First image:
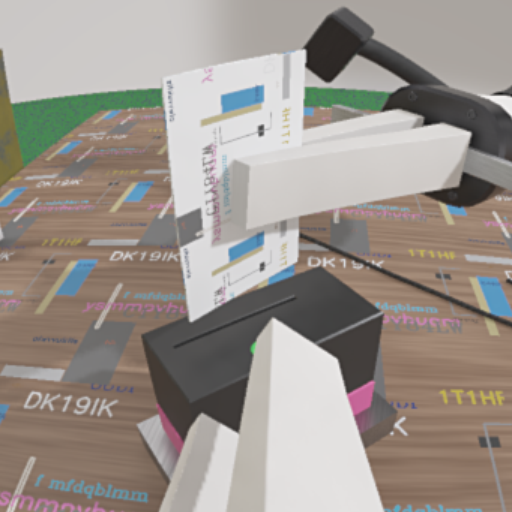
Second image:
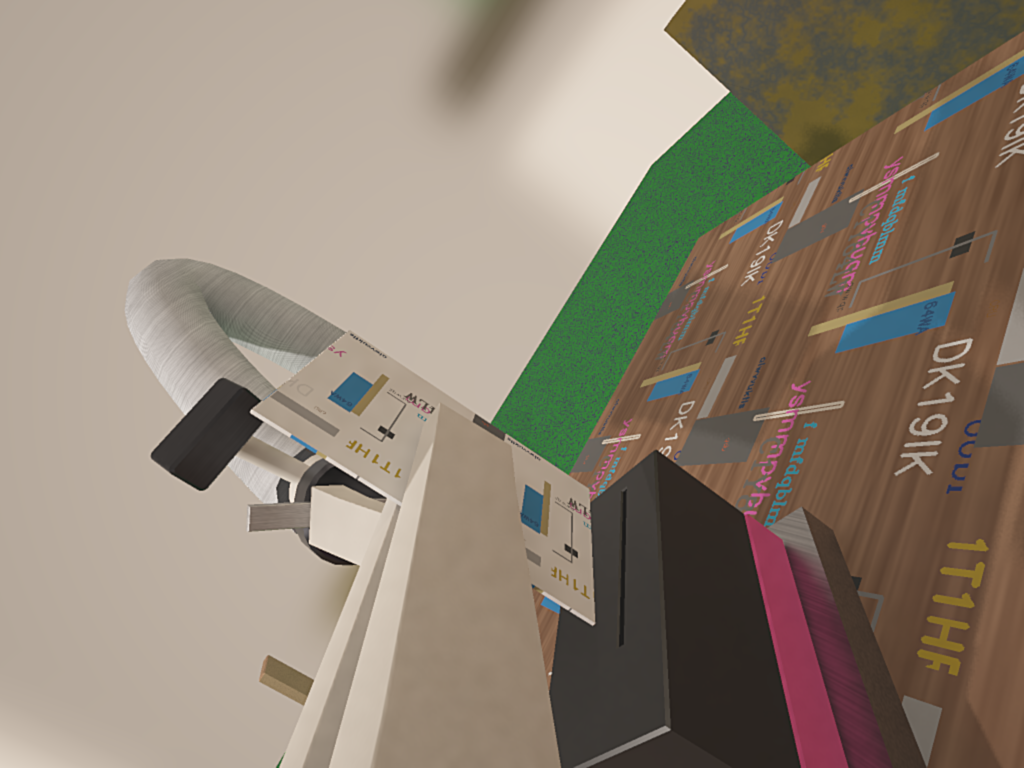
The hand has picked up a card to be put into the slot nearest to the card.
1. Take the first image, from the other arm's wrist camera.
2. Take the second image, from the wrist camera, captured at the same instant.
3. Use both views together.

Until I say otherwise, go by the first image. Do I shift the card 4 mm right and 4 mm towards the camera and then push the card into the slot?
Not yet. That move goes the wrong way. Tilt the card's tail end 3° away from the camera, pivoting on its tip. Turn it 10° clockwise, as seen from its tail end. Shift the card 4 mm left and 4 mm towards the camera. Then slide it straight in.
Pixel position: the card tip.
(246,289)
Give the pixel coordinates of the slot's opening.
(237,320)
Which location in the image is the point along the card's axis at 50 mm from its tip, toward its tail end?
(242,168)
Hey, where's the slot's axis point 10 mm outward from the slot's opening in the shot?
(236,299)
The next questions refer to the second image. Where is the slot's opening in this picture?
(622,555)
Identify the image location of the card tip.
(591,546)
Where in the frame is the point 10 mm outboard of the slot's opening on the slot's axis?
(594,537)
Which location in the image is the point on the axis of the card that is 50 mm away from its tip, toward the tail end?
(432,444)
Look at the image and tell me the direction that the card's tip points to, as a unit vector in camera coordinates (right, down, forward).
[0.82, 0.56, 0.15]
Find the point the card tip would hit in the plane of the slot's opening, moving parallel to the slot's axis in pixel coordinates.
(624,569)
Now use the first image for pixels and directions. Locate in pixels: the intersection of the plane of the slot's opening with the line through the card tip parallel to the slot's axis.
(248,313)
